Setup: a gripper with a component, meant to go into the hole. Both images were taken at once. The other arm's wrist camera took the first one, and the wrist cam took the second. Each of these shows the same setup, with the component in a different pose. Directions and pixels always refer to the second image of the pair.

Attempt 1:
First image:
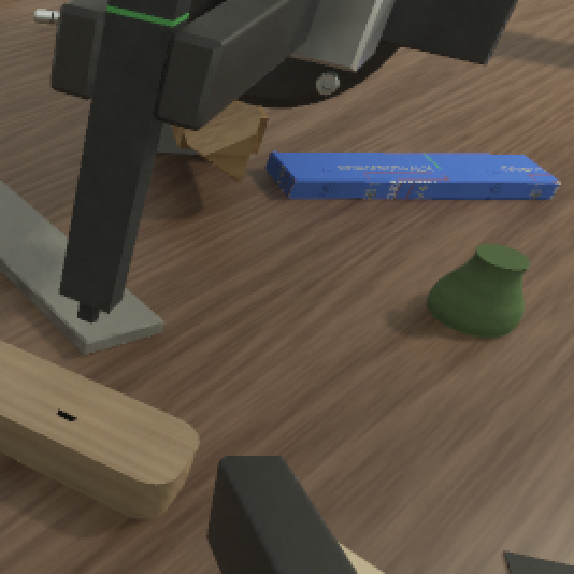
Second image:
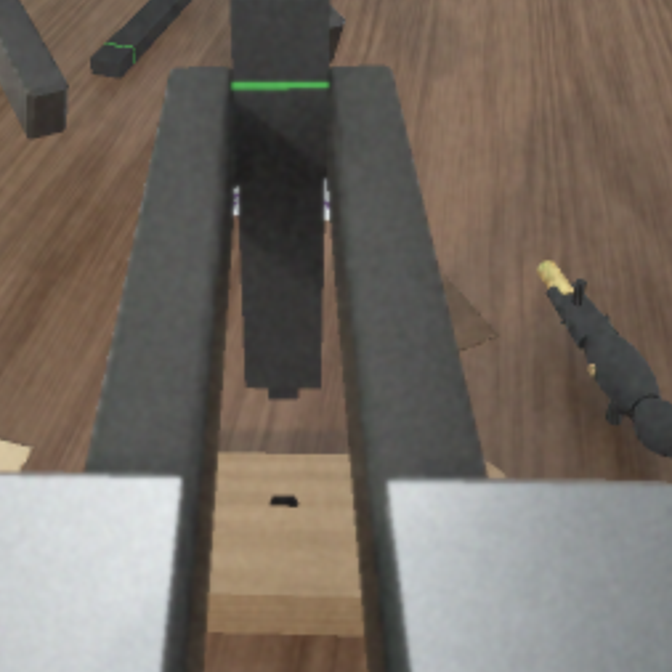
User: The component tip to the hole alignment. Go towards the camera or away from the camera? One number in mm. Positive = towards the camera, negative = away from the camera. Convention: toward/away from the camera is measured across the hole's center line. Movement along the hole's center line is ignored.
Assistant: 0.0

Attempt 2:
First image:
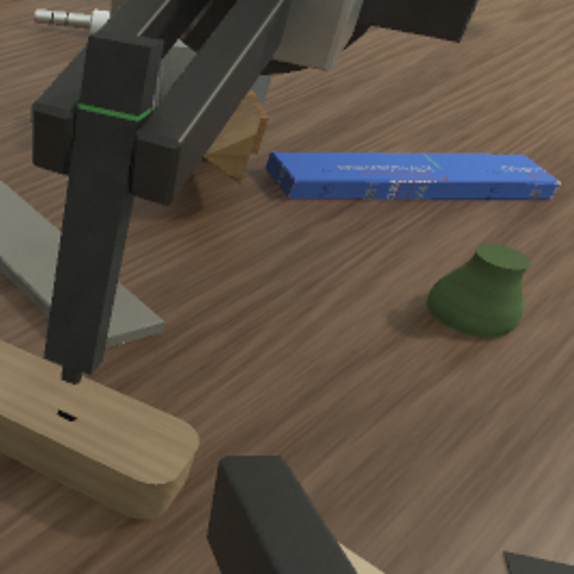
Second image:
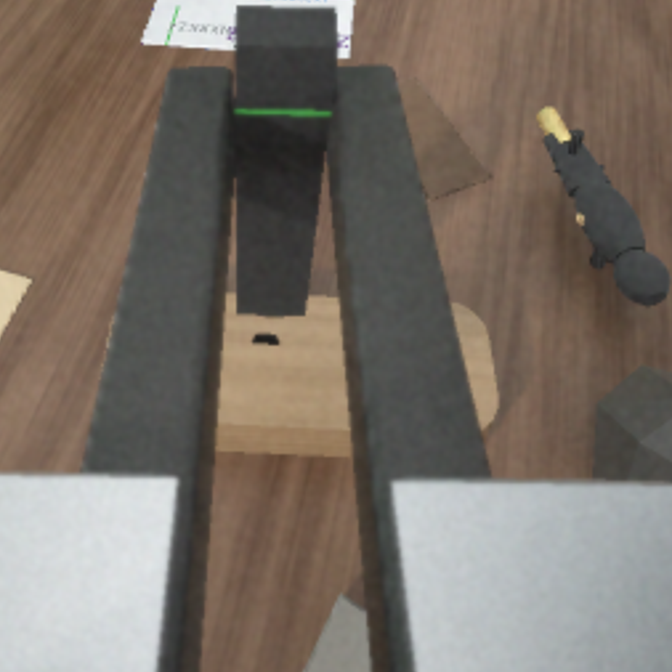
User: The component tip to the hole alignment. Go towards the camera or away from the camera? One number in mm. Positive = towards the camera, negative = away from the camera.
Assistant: -0.3
